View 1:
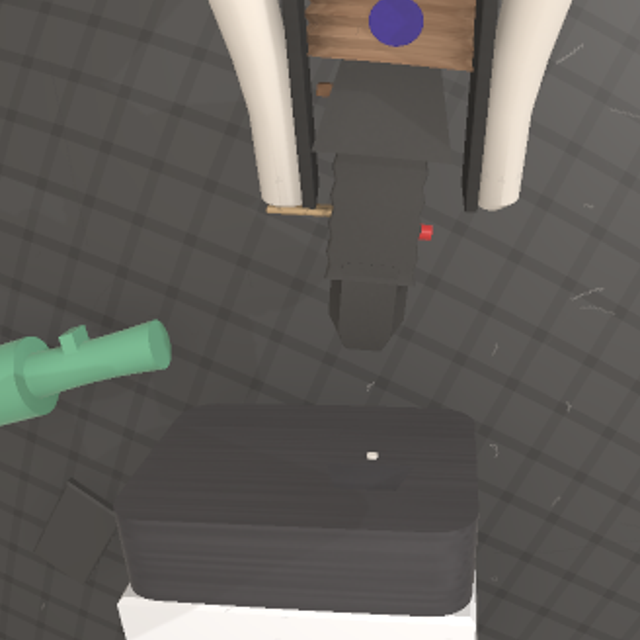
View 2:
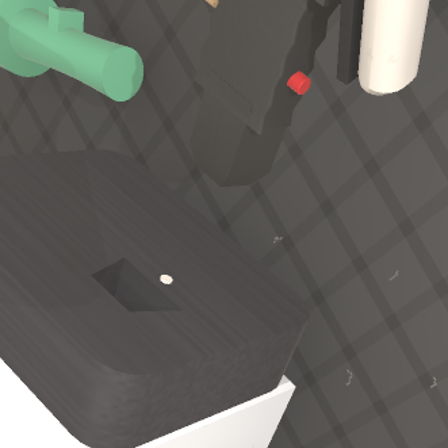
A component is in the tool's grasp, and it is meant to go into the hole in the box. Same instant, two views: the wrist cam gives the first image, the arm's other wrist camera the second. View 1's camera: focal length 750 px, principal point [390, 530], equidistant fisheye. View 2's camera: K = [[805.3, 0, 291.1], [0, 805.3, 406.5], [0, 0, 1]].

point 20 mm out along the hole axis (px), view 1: [366, 360]
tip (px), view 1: [363, 343]
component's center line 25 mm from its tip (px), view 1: [377, 201]
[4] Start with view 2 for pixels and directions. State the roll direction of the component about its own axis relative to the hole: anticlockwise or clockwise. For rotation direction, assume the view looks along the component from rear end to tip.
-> anticlockwise
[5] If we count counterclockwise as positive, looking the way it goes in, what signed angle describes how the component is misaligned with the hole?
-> 4°
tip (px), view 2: [218, 172]
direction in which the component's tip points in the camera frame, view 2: [-0.34, 0.61, 0.71]
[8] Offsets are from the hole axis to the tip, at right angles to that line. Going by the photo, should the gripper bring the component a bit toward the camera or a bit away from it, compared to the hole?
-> A bit toward the camera, 11.6 mm.
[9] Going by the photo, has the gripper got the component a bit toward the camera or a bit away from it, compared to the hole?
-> A bit away from the camera, 11.6 mm.
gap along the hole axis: 18.1 mm
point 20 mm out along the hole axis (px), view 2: [163, 174]
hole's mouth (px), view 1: [367, 476]
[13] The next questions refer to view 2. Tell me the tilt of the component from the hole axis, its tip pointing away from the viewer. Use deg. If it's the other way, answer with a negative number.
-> +9
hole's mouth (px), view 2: [131, 288]
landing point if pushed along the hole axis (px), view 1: [365, 439]
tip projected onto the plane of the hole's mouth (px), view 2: [187, 267]
